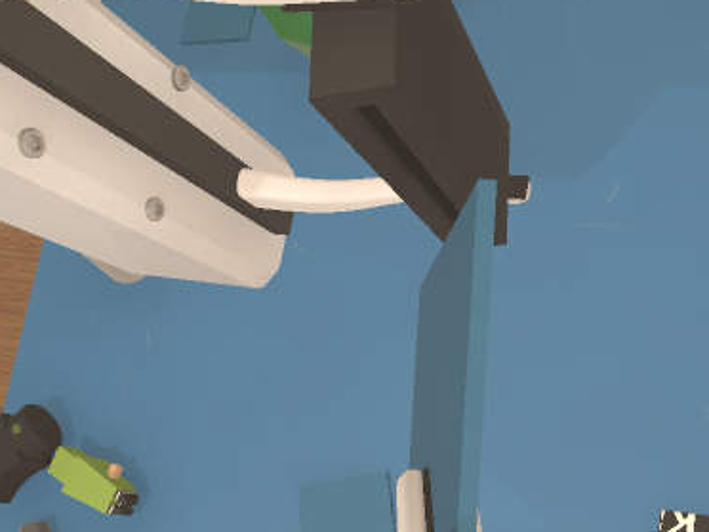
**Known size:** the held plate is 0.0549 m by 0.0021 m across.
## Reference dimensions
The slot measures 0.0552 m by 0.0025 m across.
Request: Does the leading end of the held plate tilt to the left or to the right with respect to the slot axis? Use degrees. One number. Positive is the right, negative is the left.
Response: 1

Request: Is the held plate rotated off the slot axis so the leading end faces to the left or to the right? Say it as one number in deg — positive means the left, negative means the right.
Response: -1

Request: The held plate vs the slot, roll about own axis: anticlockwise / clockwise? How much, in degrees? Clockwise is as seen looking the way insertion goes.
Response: 25 degrees clockwise

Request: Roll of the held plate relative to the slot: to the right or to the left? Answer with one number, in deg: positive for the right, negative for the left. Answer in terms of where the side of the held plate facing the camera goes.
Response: 25

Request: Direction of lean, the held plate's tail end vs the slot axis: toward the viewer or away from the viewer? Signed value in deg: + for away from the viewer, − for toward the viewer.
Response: 1

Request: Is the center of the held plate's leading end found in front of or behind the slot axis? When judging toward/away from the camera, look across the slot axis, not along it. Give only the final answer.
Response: in front

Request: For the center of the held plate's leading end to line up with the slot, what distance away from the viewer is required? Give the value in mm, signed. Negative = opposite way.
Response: 6.1

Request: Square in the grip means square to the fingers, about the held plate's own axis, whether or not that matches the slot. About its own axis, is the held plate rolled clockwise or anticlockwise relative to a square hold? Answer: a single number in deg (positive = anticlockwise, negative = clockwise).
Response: 0

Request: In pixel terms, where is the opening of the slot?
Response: (428, 187)

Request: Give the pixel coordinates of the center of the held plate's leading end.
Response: (449, 245)

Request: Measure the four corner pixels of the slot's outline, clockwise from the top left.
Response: (354, 110), (372, 107), (478, 239), (465, 240)

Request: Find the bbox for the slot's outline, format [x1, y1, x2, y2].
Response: [354, 107, 478, 240]

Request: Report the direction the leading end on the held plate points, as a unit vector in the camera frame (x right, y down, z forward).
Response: [0.07, -1.00, 0.04]

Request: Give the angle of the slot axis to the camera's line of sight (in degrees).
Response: 69

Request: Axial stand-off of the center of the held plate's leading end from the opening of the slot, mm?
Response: 11.0 mm

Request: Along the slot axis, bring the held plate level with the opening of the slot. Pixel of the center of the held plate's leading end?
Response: (452, 172)

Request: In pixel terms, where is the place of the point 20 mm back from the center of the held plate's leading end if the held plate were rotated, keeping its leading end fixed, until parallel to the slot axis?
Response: (444, 379)
